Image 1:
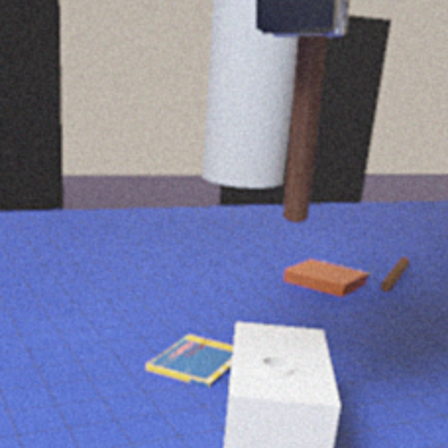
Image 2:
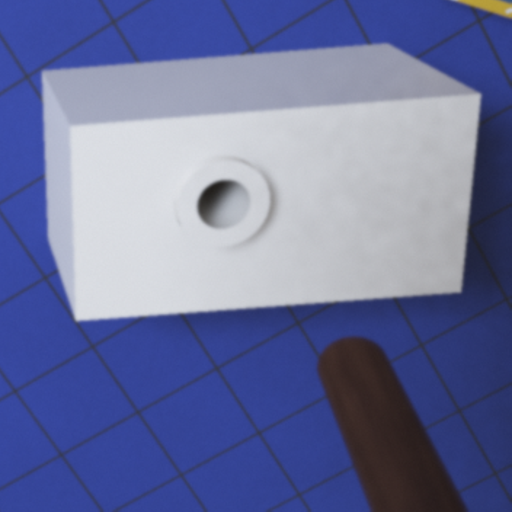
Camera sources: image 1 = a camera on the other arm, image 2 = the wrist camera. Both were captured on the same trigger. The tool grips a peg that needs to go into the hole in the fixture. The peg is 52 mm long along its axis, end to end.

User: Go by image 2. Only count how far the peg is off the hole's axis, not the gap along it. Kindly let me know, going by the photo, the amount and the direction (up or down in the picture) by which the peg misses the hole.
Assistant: Down, 0.6 mm
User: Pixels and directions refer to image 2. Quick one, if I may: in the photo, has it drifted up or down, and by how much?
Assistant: Down, 0.6 mm
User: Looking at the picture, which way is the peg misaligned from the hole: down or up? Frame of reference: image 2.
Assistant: Down
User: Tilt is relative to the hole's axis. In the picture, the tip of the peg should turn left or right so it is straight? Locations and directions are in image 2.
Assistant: left
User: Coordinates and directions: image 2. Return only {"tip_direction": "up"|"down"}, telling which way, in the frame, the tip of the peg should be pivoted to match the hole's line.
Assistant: {"tip_direction": "up"}
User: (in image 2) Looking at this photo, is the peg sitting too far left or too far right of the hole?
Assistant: It's sitting too far right.
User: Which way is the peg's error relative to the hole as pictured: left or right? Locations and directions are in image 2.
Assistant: Right
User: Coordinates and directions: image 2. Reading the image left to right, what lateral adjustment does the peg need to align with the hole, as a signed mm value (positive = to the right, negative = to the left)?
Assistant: -0.9 mm
